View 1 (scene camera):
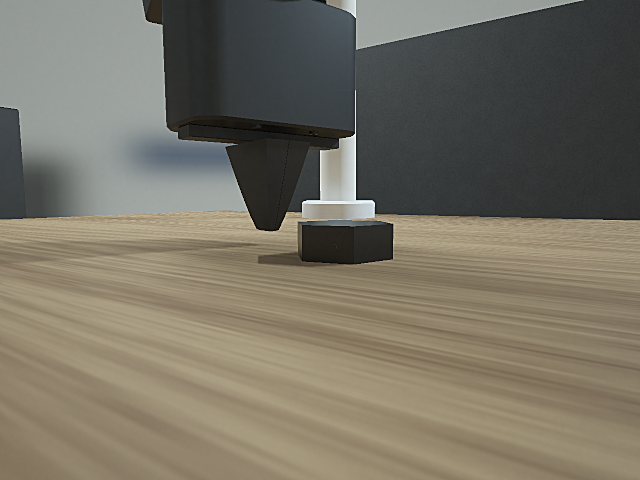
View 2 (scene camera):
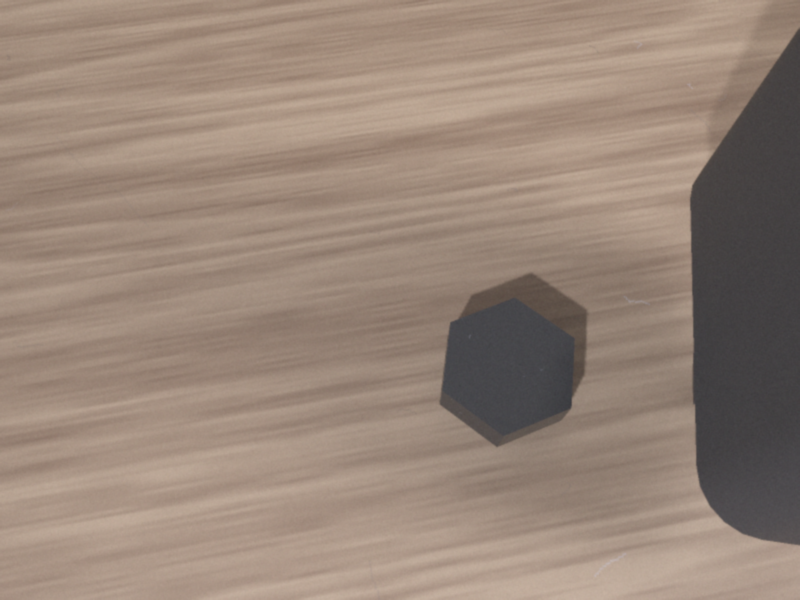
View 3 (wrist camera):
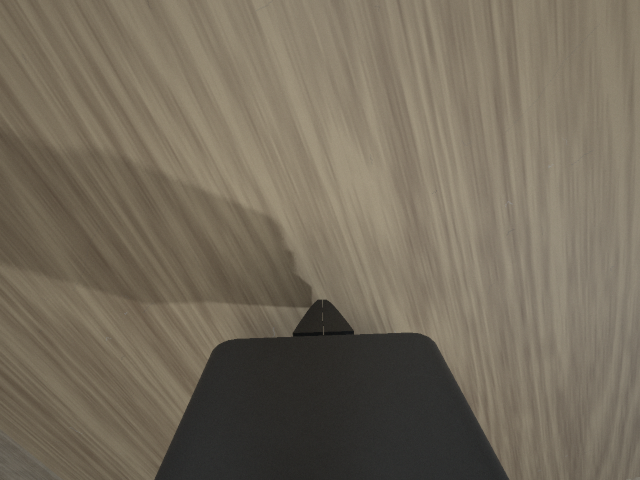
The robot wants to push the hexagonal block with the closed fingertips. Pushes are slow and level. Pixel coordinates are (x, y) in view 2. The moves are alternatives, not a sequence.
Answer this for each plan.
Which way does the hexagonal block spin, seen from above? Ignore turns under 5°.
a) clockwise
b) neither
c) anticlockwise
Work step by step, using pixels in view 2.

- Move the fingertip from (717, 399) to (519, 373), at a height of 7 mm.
Center of mass: (506, 371)
The line of the push goes through the center of mass.
That leaves almost no lever to turn it.
Answer: b

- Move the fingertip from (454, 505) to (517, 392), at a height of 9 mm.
Center of mass: (506, 371)
Looking along the push, its line passes 6 mm right of the center of mass.
Pushing on the right turns it counterclockwise.
Answer: c

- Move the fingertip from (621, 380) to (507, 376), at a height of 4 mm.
Center of mass: (506, 371)
The line of the push goes through the center of mass.
That leaves almost no lever to turn it.
Answer: b
